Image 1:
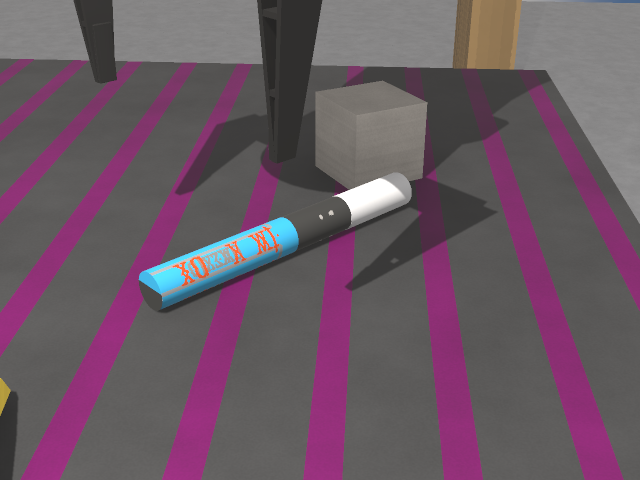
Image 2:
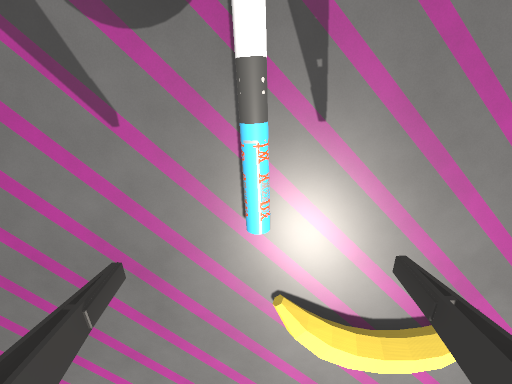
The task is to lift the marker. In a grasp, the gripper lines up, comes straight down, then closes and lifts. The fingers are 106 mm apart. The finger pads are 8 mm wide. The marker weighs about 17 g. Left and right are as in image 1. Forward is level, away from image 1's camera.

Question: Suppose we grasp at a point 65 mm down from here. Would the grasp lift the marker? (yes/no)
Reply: yes
